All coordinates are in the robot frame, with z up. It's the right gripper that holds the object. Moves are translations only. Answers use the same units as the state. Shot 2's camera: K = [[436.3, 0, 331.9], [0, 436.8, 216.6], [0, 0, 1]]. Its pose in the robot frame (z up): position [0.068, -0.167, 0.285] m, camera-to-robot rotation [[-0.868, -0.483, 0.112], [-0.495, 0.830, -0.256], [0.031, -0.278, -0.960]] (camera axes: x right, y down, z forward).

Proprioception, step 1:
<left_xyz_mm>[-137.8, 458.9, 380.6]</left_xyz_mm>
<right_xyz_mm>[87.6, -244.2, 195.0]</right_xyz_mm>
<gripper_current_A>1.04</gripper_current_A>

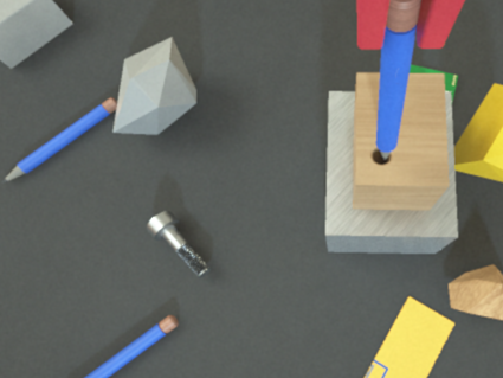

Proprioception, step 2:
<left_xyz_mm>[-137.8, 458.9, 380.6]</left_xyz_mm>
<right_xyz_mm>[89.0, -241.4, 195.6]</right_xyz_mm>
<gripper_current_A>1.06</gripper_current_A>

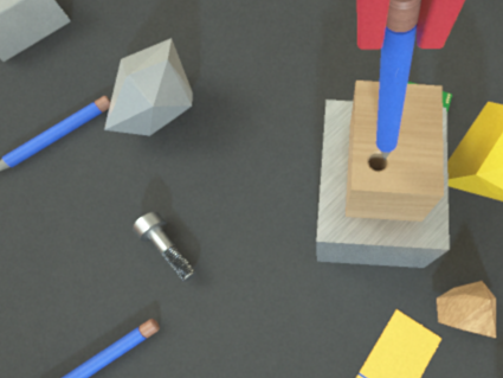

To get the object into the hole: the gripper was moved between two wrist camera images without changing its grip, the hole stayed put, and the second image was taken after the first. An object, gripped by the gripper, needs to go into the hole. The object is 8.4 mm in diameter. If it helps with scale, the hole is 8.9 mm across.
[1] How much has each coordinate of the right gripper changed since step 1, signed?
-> [1.4, 2.8, 0.6]

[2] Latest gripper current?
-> 1.06 A

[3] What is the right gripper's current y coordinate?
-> -241.4

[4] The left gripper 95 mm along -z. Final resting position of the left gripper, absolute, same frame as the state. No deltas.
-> [-137.8, 458.9, 285.6]
